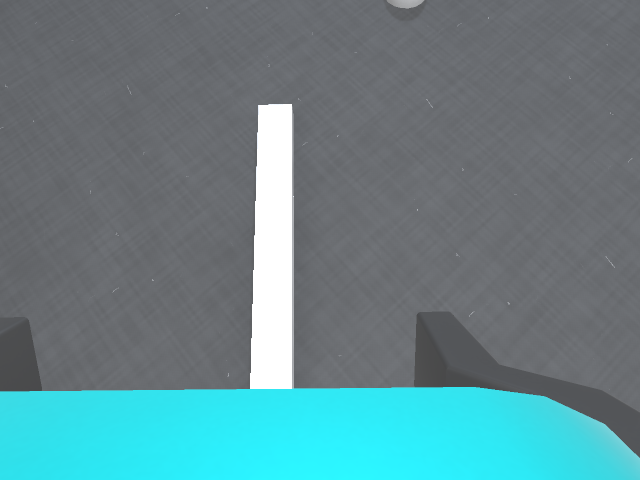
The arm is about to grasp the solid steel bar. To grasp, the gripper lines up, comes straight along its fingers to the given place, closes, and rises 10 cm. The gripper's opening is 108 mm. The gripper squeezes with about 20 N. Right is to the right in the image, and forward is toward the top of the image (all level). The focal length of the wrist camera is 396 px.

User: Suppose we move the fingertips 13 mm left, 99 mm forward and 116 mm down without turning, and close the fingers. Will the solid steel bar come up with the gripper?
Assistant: Yes

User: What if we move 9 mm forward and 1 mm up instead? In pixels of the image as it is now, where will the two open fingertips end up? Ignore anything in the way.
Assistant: [40, 322] and [414, 317]

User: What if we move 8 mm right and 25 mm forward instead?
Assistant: [78, 271] and [435, 265]

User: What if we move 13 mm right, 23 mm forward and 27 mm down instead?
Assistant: [135, 292] and [431, 288]

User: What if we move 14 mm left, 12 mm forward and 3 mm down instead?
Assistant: [6, 312] and [364, 308]
